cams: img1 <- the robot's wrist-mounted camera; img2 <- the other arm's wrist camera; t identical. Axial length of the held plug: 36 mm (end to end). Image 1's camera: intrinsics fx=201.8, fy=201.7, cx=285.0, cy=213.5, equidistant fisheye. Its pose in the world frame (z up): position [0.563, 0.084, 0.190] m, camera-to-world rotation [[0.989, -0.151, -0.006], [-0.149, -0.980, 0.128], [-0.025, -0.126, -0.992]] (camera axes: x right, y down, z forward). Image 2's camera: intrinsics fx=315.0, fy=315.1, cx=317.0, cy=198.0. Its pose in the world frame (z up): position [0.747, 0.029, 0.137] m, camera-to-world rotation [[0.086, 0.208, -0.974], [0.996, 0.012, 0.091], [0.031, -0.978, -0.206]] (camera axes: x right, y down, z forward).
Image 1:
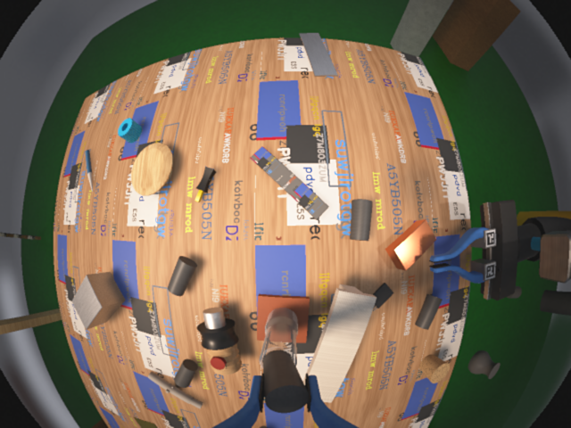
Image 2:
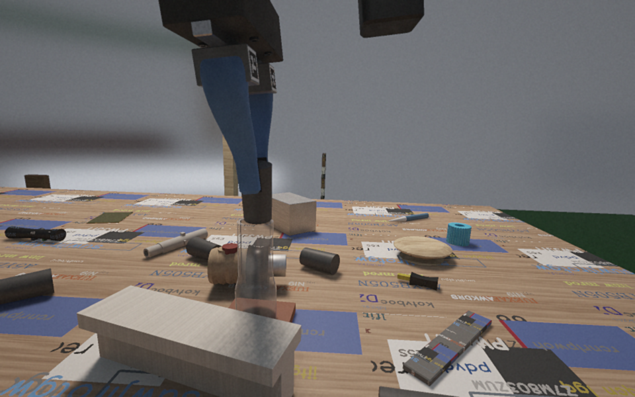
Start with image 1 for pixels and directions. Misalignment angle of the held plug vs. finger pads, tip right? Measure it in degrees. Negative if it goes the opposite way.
-9
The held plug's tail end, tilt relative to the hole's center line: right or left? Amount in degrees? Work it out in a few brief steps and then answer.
Tip at (277, 361)
30 mm back along its center line: (285, 392)
If it were straight, that would be at (274, 392)
The difference has a component of 11.0 px right
At about 2.08 px/mm, that's 11.0 / 2.08 = 5.3 mm
Its tail end leans asin(5.3 / 30) = 10° that way, so its tip points left
Answer: right, 10 degrees
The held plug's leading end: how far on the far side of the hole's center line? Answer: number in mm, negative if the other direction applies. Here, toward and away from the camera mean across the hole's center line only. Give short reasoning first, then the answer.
Image 1: tip at (277, 361), hole at (278, 362)
Image 2: tip at (257, 218), hole at (255, 220)
Let g be the gap along the axis, d the offset away from image 1's camera, and s the offset to the right in image 1
s ≈ -0.2 mm
In image 1 it looks -0.4 mm out along the axis: 0.57 g + 0.82 d = -0.4
In image 2 it looks 1.7 mm out along the axis: 0.96 g + 0.1 d - 0.26 s = 1.7
Solving: g = 1.9 mm, d = -1.8 mm
Answer: -1.8
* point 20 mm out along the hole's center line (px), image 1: (275, 381)
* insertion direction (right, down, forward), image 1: [0.02, 0.13, 0.99]
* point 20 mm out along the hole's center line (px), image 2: (254, 191)
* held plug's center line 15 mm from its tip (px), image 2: (257, 197)
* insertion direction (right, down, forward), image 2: [-0.03, 0.98, 0.21]
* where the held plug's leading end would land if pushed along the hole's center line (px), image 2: (257, 220)
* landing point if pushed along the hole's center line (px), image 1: (277, 360)
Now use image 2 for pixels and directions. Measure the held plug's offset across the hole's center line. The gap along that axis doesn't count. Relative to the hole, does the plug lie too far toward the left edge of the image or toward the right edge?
It lies too far toward the right edge.
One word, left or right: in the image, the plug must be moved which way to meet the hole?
left
